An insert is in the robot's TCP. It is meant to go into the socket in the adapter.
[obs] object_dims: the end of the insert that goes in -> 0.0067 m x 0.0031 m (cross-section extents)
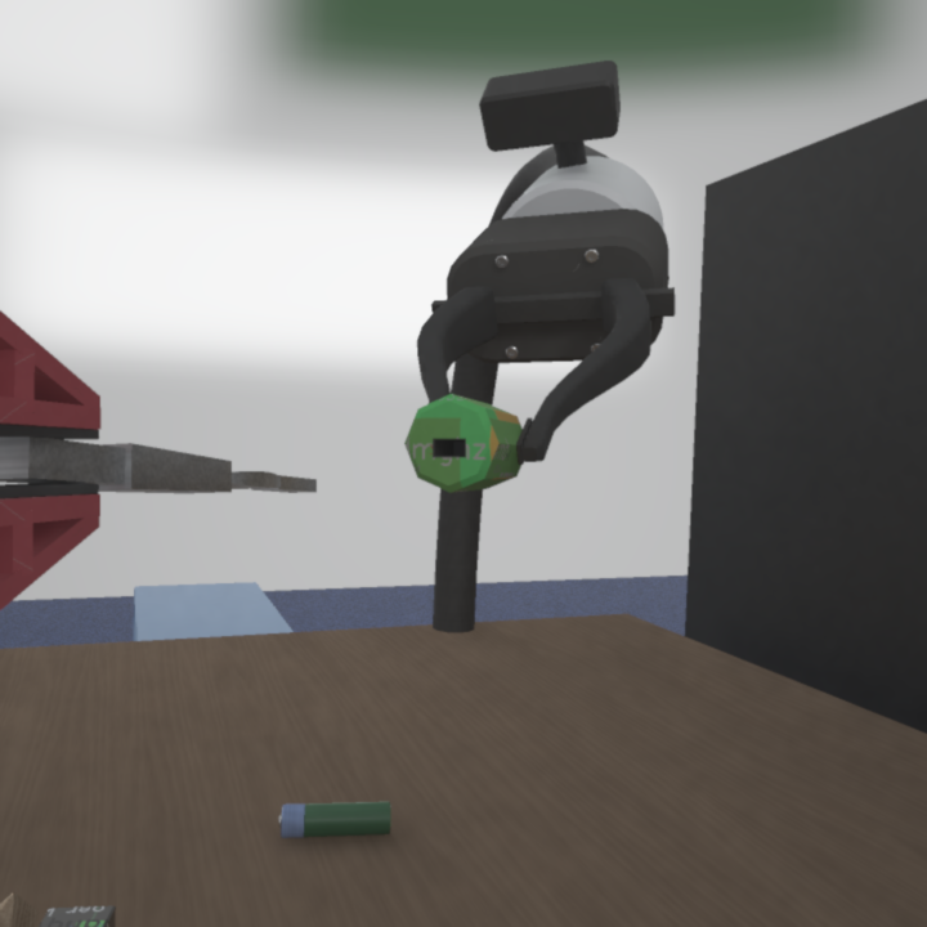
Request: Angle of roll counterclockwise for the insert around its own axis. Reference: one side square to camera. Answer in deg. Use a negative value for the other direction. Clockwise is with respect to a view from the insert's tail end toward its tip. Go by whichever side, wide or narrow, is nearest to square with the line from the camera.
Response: 6

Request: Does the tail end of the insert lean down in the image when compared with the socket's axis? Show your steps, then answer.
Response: Tip at (304, 486)
50 mm back along its center line: (179, 474)
If it were straight, that would be at (178, 492)
The difference has a component of 18.2 px up in the image
At about 5.47 px/mm, that's 18.2 / 5.47 = 3.3 mm
Its tail end leans asin(3.3 / 50) = 4° that way, so its tip points down in the image
So: No

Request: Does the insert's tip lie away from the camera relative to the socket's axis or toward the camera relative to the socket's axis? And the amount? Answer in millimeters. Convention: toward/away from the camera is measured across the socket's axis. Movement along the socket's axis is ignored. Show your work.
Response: Tip at (304, 486), socket at (449, 448)
Gap along the axis ≈ 6.0 mm
Pushed straight in, it lands at (315, 485)
Its miss has a component of 133.9 px away from the camera
Scale that way ≈ 3.87 px/mm
Offset = 133.9 / 3.87 = 34.6 mm
So: Away, 34.6 mm

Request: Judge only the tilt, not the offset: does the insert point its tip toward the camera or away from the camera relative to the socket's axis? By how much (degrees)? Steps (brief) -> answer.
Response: If it were straight, the insert would be seen about 27° from end-on
It's seen about 27° from end-on
Its tail end leans 27 - 27 = 0°
So: 0°
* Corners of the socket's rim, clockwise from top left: (433, 439), (465, 439), (464, 456), (433, 456)
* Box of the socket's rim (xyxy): [433, 439, 465, 456]
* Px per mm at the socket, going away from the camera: 4.1
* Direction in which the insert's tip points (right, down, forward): [0.28, 0.08, 0.96]
